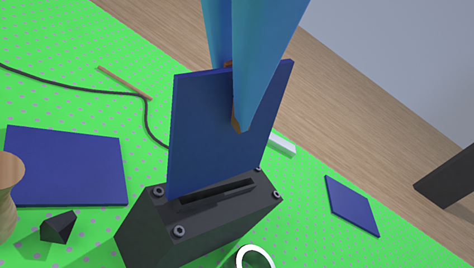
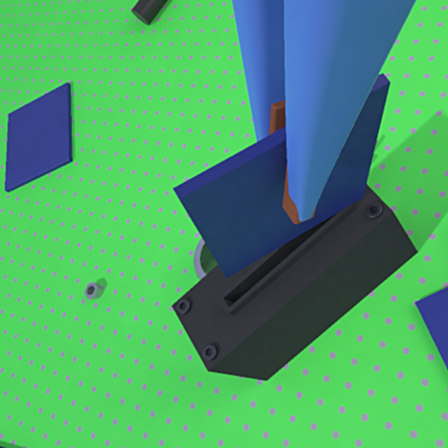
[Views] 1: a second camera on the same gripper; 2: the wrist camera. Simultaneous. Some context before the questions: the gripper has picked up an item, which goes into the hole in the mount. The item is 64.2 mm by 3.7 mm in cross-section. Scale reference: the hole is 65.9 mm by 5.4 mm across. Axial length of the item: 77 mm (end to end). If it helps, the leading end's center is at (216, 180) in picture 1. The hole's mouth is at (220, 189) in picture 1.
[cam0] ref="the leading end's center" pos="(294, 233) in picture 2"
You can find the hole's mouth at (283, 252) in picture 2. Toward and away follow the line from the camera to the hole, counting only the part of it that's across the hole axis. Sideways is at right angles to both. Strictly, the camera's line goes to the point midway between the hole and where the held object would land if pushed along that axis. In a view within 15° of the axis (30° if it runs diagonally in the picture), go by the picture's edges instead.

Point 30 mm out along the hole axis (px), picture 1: (246, 160)
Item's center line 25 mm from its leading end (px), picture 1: (222, 150)
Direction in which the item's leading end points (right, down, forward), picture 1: [-0.19, 0.76, 0.62]
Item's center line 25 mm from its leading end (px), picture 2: (292, 209)
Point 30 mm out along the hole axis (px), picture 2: (251, 229)
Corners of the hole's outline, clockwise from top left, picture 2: (222, 298), (339, 196), (346, 205), (228, 307)
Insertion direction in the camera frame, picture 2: [0.39, 0.33, 0.86]
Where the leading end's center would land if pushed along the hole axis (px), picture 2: (303, 240)
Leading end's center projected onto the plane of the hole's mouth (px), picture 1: (208, 189)

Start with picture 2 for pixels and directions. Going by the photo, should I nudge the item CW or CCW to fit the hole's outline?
Nudge it 4° CCW.

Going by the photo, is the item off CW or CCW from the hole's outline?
It's off 4° CW.

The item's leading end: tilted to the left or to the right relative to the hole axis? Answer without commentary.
Left

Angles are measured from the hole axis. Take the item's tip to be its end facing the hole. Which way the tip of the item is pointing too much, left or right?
It points too much to the left.

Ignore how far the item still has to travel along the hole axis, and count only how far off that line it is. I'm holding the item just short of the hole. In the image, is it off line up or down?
up

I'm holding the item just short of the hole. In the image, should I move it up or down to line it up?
down

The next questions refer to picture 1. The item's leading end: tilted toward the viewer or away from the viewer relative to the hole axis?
Away

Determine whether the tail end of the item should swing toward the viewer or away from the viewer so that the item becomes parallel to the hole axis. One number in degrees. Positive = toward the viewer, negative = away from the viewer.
-10
